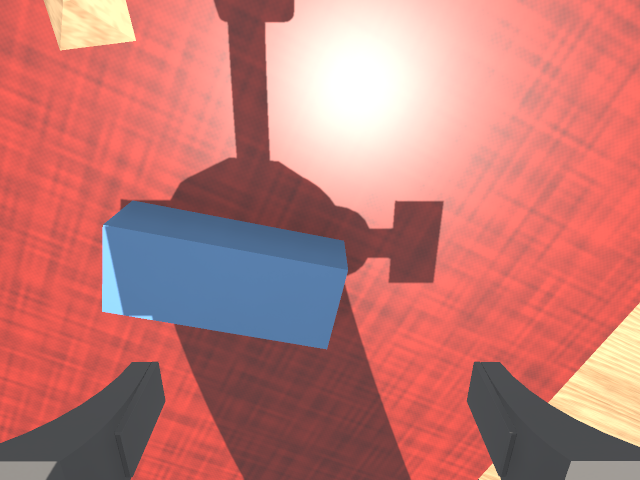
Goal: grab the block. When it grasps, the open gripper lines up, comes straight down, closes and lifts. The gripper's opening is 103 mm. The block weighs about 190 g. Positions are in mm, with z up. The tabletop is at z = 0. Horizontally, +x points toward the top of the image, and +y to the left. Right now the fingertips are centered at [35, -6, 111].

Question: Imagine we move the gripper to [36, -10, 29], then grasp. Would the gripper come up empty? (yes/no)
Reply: yes

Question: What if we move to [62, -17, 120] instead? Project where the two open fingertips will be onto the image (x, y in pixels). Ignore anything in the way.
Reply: [176, 329] and [529, 329]

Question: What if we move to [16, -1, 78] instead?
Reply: [184, 362] and [426, 362]

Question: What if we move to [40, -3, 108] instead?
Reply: [154, 363] and [460, 363]

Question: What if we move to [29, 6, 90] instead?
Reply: [151, 356] and [419, 356]

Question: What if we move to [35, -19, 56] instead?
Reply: [232, 295] and [459, 295]

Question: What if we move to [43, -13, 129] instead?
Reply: [164, 402] and [518, 402]
